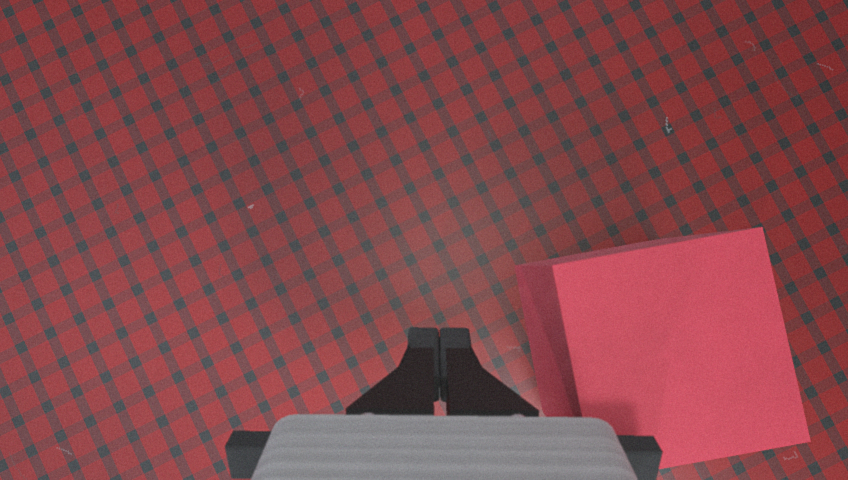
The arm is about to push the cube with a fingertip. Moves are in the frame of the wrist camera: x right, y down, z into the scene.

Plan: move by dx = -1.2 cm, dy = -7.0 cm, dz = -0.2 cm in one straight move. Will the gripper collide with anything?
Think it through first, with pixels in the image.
Path of the gripper's tip: (438, 339) to (402, 133)
Height above the table: 1.6 cm to 2.1 cm
Nothing is in the way.
Answer: No.

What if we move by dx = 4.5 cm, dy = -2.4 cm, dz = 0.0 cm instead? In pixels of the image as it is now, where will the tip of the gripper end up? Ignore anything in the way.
(569, 269)

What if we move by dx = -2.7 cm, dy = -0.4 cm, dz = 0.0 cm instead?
(360, 327)

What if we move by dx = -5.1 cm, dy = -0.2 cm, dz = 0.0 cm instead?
(289, 335)

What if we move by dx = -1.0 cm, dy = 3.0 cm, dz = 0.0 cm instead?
(410, 426)

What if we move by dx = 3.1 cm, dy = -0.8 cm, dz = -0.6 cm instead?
(532, 320)

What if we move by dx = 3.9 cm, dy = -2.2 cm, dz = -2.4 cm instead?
(574, 282)
